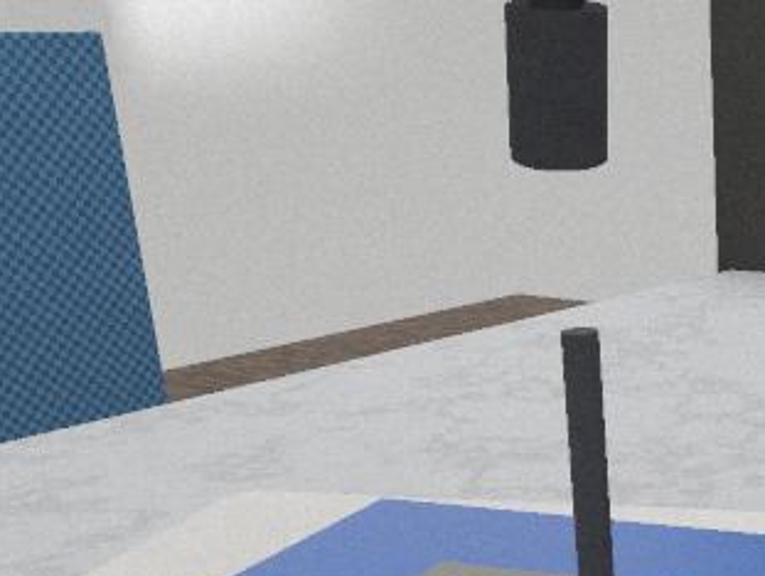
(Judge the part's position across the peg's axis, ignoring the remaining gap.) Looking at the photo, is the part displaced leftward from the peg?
Yes

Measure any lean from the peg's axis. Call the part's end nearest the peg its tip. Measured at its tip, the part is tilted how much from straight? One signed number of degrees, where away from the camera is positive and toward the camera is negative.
+10°

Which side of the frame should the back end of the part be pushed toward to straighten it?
Left

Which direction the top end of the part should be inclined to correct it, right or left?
It should be inclined to the left.

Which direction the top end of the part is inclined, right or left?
It is inclined to the right.
